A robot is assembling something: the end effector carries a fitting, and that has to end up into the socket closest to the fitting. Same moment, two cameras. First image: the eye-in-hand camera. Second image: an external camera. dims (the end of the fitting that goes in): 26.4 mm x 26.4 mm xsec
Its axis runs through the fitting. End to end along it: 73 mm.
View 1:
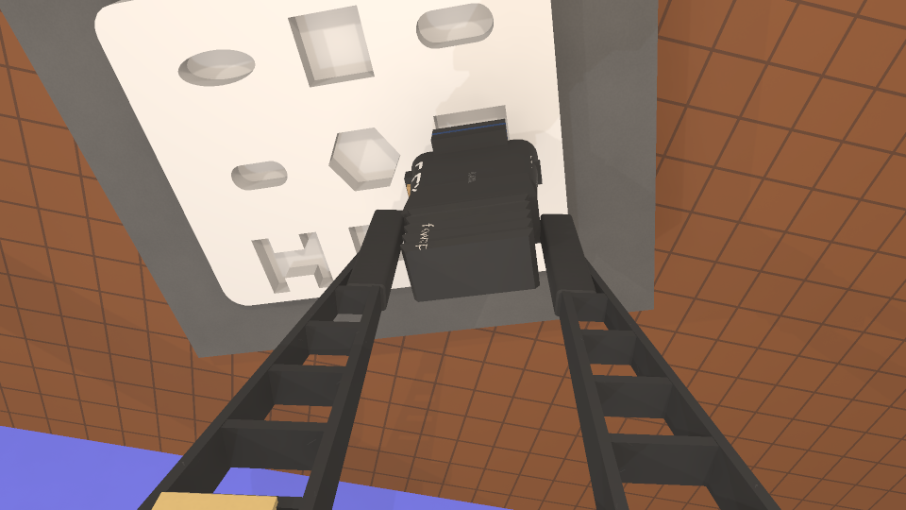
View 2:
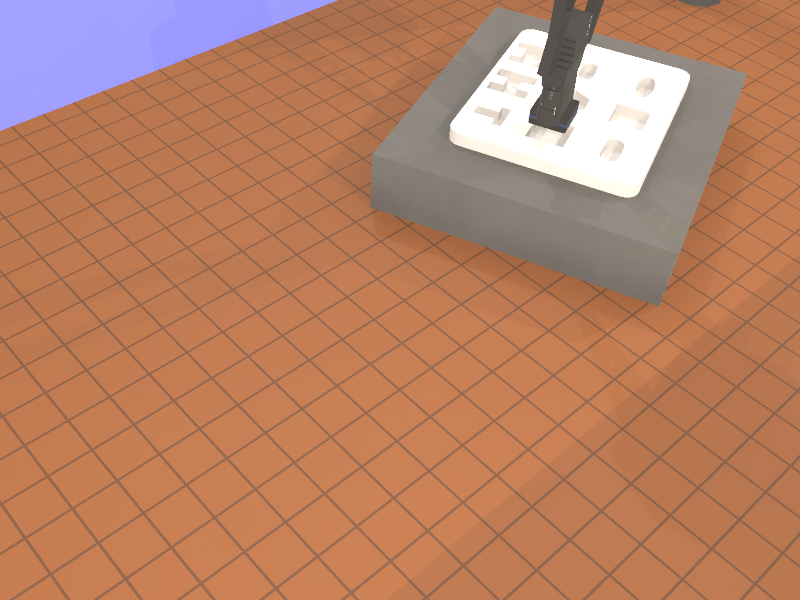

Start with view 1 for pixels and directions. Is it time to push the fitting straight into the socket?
Yes. It's lined up and straight, so slide it straight in.
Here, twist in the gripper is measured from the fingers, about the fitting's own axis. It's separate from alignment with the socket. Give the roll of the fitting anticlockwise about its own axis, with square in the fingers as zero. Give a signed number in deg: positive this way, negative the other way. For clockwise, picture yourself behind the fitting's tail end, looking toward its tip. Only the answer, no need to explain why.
+10
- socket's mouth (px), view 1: (474,144)
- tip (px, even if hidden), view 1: (474,155)
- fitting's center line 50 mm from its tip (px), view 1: (472,225)
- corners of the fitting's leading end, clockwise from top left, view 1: (435,129), (503,119), (511,180), (447,189)
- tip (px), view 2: (552,119)
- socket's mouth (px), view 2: (550,131)
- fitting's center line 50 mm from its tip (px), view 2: (565,53)
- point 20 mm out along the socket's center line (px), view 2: (555,106)
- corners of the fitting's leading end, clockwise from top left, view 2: (541,104), (575,114), (564,133), (529,123)
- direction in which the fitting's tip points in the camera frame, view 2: [-0.05, 0.70, 0.71]
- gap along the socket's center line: 10.2 mm
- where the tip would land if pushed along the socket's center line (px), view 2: (550,131)
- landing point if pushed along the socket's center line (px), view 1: (474,144)
